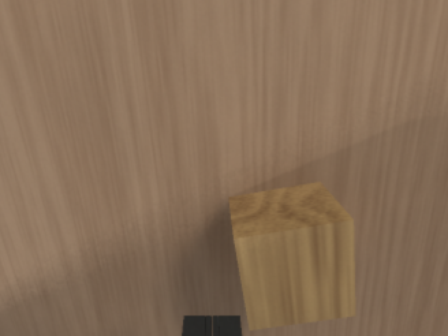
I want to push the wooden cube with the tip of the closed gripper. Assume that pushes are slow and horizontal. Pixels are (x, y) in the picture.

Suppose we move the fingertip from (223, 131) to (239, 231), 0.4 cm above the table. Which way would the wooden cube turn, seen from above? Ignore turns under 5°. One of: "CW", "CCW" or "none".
CCW
